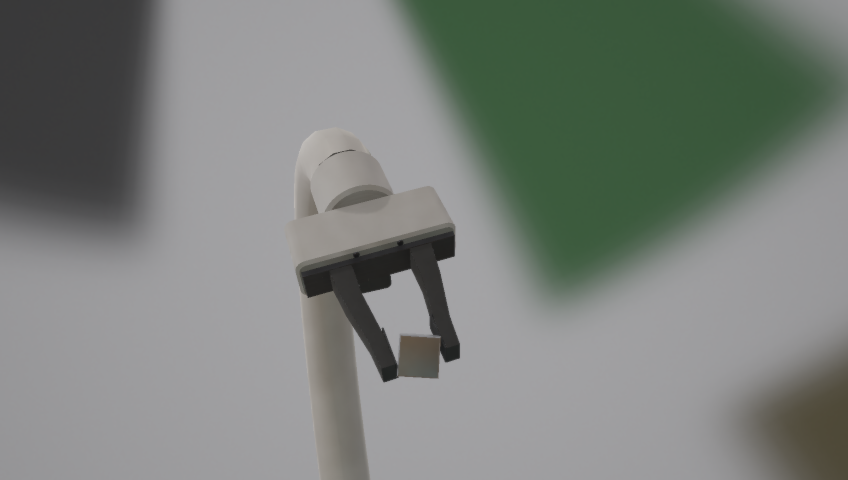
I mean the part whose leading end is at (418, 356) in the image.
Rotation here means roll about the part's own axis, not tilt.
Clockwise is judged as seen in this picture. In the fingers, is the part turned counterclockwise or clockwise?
clockwise
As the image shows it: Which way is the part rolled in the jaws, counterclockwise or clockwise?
clockwise
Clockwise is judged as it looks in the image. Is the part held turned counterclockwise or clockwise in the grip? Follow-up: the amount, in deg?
19.9° clockwise
